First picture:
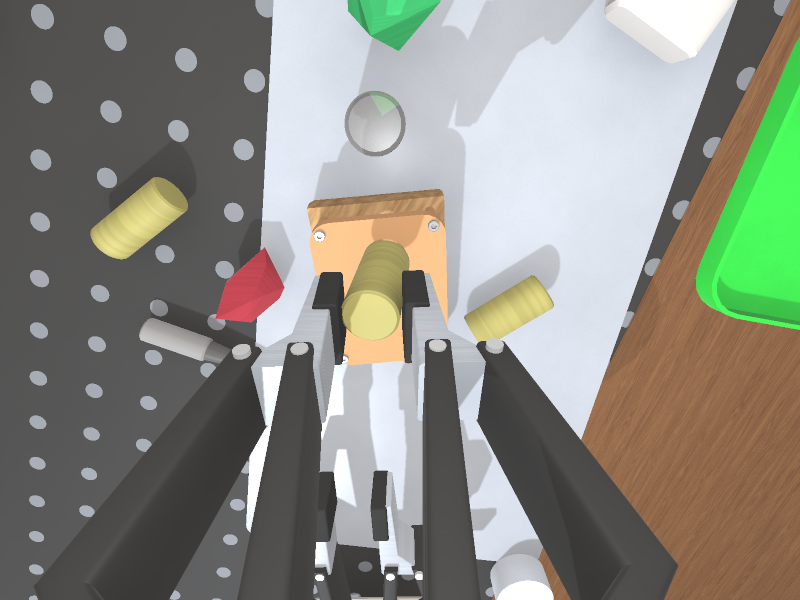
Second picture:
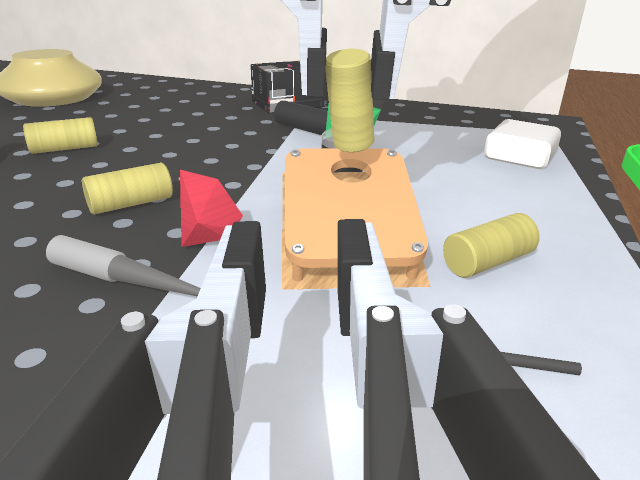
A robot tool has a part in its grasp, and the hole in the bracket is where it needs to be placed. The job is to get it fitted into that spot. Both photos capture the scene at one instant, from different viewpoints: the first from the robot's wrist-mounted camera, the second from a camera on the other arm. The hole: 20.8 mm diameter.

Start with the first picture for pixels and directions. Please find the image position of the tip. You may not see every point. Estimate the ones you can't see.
(386, 261)

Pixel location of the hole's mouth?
(385, 259)

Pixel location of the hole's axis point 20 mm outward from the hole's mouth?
(385, 281)

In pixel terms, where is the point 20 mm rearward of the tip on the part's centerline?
(379, 283)

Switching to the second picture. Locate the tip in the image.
(353, 142)

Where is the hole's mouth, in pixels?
(351, 170)

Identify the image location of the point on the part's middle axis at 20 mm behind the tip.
(351, 105)

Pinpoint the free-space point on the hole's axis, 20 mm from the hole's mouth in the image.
(354, 136)

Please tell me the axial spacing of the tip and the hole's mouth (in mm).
13.0 mm

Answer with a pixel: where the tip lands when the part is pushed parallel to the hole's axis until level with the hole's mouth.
(352, 164)

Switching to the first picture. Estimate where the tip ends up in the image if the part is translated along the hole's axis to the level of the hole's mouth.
(385, 248)

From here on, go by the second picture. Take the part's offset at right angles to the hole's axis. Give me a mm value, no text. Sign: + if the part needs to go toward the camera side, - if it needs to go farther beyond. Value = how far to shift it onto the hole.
5.6

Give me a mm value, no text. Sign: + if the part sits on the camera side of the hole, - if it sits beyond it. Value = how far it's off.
-5.6

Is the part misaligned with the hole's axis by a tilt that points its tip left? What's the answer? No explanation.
no
